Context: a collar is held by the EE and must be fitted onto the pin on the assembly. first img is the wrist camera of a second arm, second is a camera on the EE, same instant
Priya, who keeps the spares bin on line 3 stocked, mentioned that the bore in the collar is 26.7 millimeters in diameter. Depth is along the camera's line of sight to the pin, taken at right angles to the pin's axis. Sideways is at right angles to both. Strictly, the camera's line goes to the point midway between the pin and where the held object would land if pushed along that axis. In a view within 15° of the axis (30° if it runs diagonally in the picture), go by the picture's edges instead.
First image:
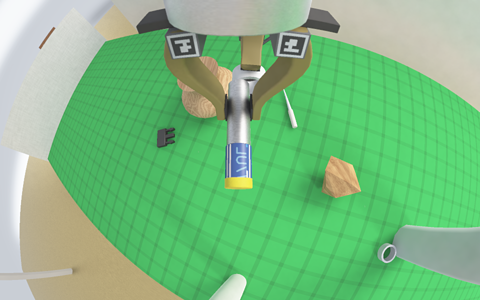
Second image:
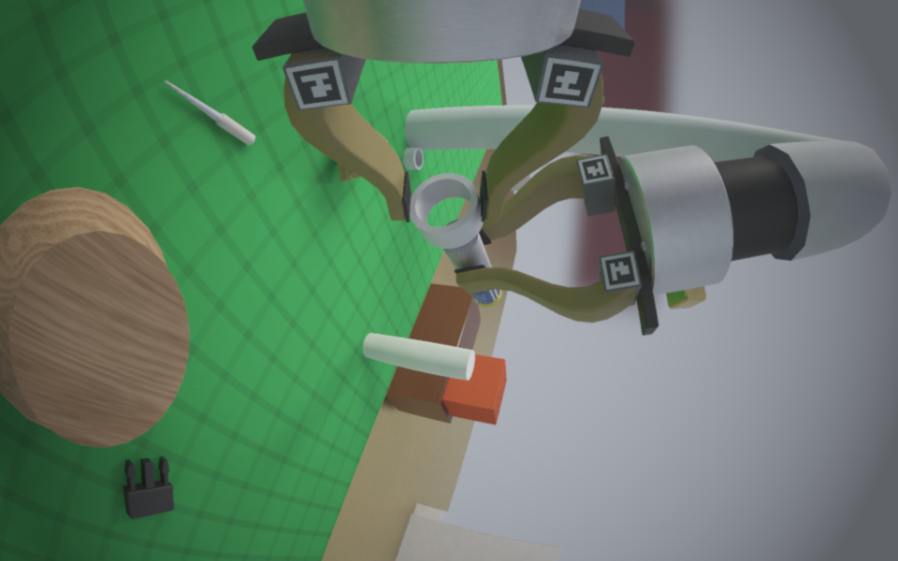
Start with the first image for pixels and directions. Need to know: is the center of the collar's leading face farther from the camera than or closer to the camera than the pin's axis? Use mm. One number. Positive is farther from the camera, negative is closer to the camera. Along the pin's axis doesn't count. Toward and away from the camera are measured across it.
4

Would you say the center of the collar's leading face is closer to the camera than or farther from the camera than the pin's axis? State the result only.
Farther
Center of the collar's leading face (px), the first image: (249, 87)
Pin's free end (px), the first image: (238, 85)
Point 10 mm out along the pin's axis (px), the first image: (238, 77)
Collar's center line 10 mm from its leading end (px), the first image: (249, 79)
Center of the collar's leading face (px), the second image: (451, 219)
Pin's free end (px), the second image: (458, 236)
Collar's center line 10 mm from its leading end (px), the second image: (446, 209)
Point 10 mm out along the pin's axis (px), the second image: (453, 226)
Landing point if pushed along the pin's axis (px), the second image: (451, 219)
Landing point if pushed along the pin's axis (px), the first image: (249, 87)
